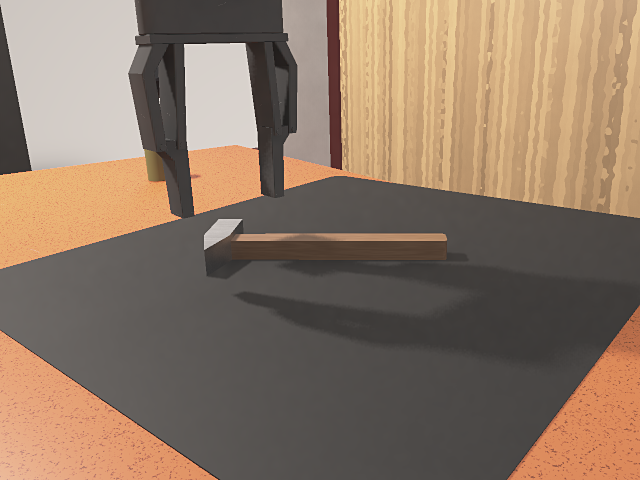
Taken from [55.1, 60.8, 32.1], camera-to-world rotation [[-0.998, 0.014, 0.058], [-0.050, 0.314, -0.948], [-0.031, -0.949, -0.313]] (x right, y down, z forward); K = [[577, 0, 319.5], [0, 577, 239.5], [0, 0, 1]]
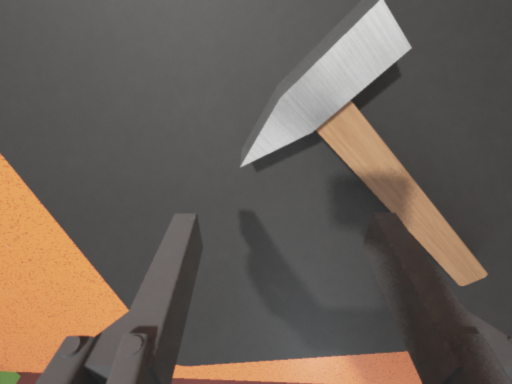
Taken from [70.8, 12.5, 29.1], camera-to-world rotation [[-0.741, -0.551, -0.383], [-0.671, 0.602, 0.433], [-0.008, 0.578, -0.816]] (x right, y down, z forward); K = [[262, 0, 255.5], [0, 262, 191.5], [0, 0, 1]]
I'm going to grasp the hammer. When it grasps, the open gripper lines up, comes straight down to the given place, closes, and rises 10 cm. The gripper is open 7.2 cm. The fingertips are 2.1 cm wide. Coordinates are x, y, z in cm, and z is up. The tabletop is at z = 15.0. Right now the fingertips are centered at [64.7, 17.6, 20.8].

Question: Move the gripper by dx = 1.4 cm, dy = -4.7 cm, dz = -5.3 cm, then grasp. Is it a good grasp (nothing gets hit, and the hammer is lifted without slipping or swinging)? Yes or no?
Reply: Yes

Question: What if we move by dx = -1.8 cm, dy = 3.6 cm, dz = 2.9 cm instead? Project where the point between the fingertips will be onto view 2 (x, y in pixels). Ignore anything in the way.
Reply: [258, 344]

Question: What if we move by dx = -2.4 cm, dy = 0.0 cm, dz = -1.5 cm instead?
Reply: [313, 232]

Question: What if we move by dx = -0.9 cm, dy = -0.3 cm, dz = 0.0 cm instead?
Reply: [301, 238]

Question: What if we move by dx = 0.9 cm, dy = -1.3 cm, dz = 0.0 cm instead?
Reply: [290, 201]

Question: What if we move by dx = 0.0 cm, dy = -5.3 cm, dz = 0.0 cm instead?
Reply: [394, 147]

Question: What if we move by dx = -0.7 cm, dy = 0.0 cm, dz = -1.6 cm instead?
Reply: [290, 215]

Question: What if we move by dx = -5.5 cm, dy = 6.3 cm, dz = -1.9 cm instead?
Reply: [271, 301]
